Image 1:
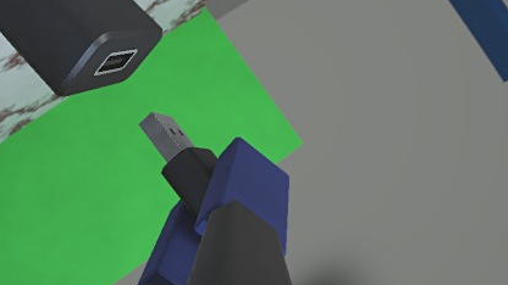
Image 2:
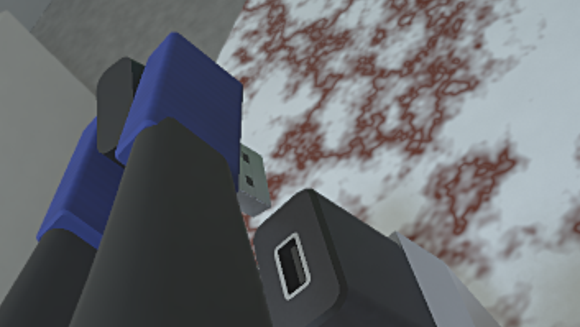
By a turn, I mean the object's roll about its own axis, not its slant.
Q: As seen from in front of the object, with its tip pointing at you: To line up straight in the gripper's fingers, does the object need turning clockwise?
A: Yes

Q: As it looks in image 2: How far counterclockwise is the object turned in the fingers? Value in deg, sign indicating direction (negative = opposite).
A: -11

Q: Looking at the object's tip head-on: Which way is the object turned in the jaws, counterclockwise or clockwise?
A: Counterclockwise

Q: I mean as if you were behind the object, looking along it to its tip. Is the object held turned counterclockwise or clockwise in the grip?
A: Clockwise
